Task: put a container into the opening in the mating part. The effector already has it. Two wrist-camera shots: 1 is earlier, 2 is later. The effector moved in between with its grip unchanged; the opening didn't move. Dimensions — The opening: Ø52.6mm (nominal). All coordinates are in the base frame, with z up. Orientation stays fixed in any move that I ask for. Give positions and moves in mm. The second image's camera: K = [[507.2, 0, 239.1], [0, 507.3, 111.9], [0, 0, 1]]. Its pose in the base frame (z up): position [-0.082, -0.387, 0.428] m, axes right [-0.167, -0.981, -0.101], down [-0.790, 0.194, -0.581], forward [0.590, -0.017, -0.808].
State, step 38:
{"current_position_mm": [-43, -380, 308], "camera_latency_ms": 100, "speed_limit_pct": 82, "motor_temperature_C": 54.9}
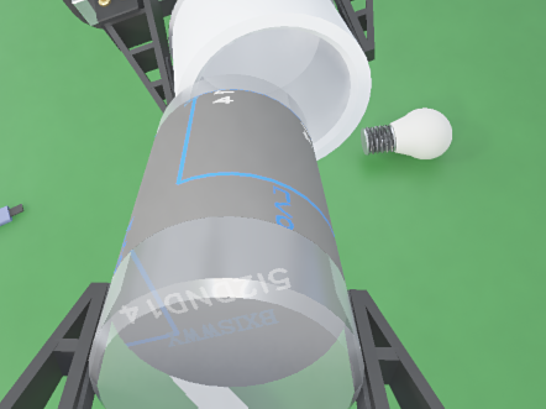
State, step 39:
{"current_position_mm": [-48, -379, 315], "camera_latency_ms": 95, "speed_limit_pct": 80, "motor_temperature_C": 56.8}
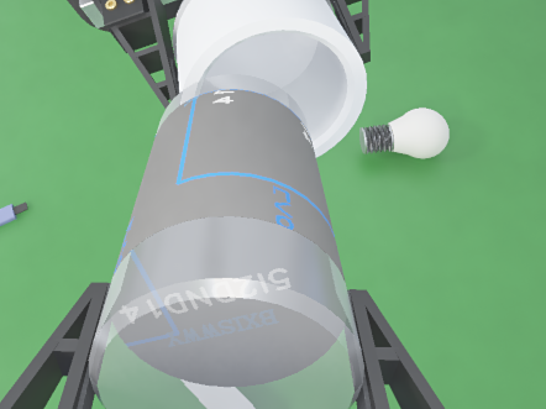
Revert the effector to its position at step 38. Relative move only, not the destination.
[5, -1, -7]
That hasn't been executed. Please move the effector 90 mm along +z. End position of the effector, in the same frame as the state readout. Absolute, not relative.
[-48, -379, 405]
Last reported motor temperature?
56.8 C
